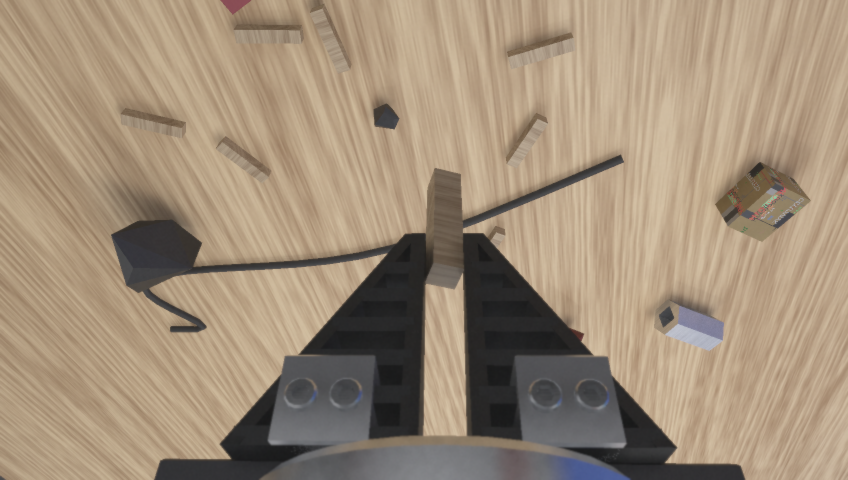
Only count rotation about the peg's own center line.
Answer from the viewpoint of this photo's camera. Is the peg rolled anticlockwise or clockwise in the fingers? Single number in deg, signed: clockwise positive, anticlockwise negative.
17.3
